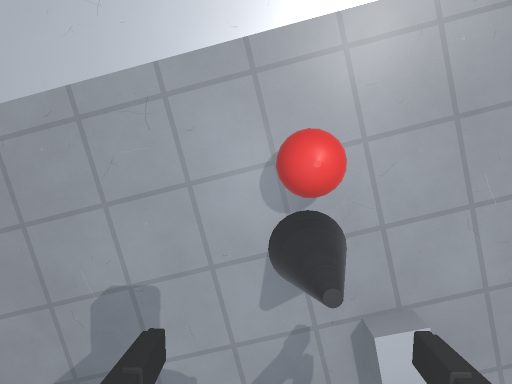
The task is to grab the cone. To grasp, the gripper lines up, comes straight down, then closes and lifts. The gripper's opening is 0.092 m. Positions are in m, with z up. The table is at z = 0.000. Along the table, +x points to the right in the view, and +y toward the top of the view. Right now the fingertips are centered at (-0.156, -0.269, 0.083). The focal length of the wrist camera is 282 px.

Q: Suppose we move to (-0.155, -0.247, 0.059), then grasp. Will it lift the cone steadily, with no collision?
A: No.

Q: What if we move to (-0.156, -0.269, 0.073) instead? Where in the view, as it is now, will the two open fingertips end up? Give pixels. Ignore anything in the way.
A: (174, 328) and (398, 330)

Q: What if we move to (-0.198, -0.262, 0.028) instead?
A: (124, 270) and (286, 271)

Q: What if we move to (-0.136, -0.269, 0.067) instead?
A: (224, 321) and (439, 323)

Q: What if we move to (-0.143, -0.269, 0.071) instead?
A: (206, 326) and (429, 328)

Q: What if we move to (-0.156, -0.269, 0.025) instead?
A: (199, 279) and (358, 280)

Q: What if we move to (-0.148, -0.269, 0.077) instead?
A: (192, 335) and (426, 337)

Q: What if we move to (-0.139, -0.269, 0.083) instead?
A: (211, 345) and (459, 347)
